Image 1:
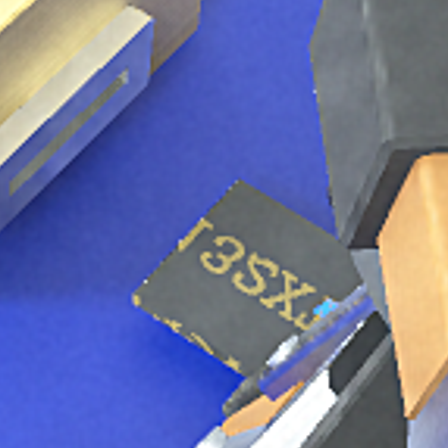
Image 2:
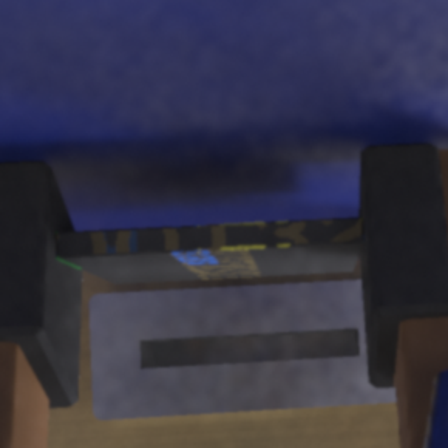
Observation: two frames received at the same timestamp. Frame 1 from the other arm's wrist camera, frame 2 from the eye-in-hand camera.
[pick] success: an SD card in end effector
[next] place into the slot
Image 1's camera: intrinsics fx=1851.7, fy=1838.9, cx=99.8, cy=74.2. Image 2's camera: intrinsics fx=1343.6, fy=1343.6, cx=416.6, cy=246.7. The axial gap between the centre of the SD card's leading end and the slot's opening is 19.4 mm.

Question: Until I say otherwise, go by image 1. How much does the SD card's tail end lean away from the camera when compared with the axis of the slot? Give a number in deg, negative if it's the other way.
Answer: 0.0
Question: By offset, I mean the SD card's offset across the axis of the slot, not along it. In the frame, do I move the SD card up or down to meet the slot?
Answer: up
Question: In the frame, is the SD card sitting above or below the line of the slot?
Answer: Below
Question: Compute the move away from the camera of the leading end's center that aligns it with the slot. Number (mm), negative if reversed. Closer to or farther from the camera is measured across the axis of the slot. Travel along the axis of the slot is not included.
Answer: -6.9
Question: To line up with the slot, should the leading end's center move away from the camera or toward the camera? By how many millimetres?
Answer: Toward, 6.9 mm
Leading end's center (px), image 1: [186, 238]
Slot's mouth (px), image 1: [70, 130]
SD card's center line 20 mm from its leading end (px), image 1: [313, 319]
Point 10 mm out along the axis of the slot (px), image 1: [130, 168]
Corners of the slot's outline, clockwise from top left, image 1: [10, 181], [127, 66], [126, 82], [9, 196]
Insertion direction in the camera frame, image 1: [-0.80, -0.48, 0.36]
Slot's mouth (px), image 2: [250, 348]
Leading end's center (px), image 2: [234, 267]
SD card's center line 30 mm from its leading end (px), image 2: [212, 239]
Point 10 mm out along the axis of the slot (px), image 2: [246, 346]
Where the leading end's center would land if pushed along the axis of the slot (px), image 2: [244, 280]
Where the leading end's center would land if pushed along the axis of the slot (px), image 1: [69, 165]
